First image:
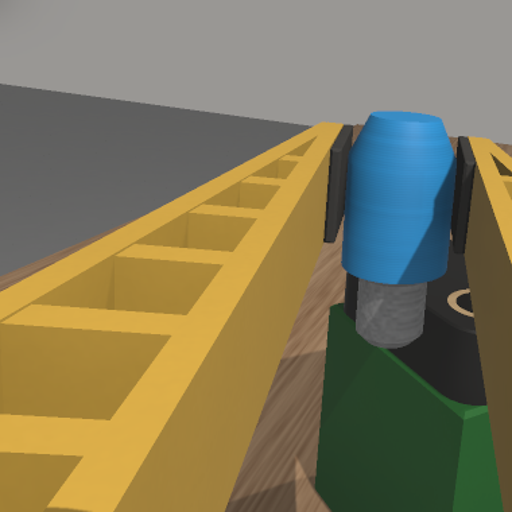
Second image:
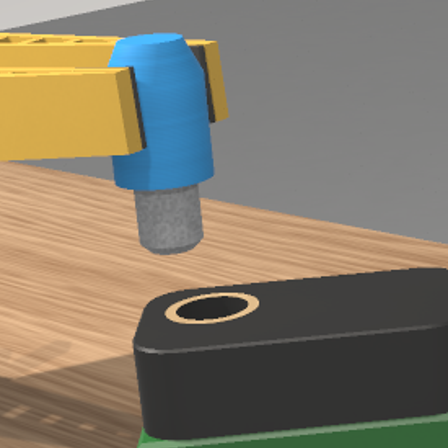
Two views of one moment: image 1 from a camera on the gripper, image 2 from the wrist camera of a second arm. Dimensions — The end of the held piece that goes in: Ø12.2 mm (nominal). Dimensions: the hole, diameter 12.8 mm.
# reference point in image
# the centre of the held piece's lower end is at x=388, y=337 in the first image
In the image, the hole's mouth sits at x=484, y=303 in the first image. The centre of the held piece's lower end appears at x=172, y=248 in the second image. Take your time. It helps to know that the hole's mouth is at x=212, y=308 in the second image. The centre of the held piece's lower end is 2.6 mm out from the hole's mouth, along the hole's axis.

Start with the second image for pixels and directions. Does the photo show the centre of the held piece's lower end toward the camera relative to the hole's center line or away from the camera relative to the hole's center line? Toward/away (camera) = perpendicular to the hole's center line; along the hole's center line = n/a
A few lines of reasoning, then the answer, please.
The second image: tip at x=172, y=248, hole at x=212, y=308
The first image: tip at x=388, y=337, hole at x=484, y=303
Let g be the gap along the axis, d the offset away from the second image's camera, and s the offset to the right in the second image
s ≈ -5.8 mm
In the second image it looks 12.3 mm out along the axis: 0.95 g + 0.31 d = 12.3
In the first image it looks -16.5 mm across the axis (right is positive): -0.66 d - 0.75 s = -16.5
Solving: g = 2.6 mm, d = 31.6 mm
Final answer: Away
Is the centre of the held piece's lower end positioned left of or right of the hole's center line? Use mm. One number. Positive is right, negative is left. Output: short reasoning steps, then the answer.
Tip at x=172, y=248, hole at x=212, y=308
Gap along the axis ≈ 2.6 mm
Pushed straight in, it lands at x=174, y=261
Its miss has a component of 31.9 px left
Scale that way ≈ 5.5 px/mm
Offset = 31.9 / 5.5 = 5.8 mm
Final answer: -5.8
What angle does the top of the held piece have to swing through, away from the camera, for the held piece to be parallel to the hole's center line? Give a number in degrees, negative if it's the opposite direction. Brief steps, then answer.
If it were straight, the held piece would be seen about 74° from end-on
It's seen about 75° from end-on
Its top leans 75 - 74 = 1° away from the camera, so its tip points toward the camera
Final answer: -1
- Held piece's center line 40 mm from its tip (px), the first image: x=406, y=120
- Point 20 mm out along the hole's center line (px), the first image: x=495, y=217
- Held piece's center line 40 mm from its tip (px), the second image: x=149, y=42
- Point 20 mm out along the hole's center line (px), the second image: x=199, y=199
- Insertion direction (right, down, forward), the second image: [0.07, 0.96, 0.27]
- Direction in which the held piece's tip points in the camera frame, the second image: [0.06, 0.97, 0.25]
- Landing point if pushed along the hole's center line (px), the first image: x=387, y=350
